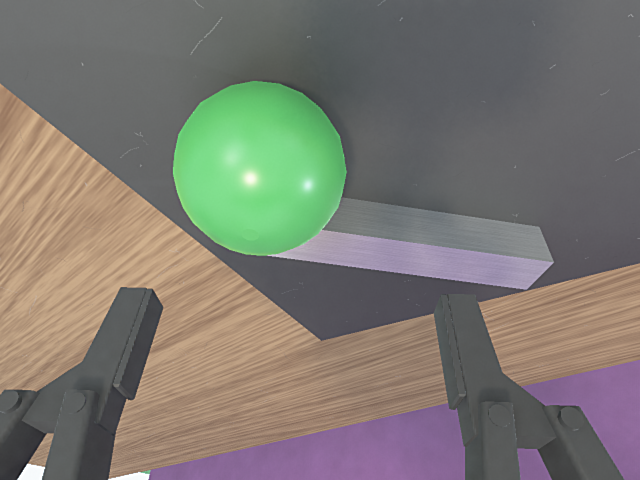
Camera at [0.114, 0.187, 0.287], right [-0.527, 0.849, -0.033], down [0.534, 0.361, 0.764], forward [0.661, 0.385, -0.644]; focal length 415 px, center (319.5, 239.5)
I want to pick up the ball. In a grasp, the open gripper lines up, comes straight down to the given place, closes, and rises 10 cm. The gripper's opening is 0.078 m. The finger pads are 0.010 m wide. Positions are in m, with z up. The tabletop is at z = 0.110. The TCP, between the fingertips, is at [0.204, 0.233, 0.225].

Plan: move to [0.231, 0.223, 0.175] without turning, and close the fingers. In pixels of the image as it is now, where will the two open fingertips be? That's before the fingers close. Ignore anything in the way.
[152, 211] and [350, 214]

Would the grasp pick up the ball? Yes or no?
No

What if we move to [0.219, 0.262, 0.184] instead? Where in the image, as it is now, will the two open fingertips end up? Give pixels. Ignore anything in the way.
[251, 249] and [449, 252]

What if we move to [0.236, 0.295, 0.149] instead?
[306, 236] and [460, 239]

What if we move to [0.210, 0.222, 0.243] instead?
[89, 356] and [396, 364]

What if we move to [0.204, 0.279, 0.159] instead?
[310, 198] and [494, 201]

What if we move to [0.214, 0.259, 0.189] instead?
[248, 250] and [455, 253]

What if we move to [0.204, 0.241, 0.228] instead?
[187, 316] and [461, 322]

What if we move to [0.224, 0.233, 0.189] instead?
[172, 237] and [382, 241]

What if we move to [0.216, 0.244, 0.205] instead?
[199, 274] and [428, 279]
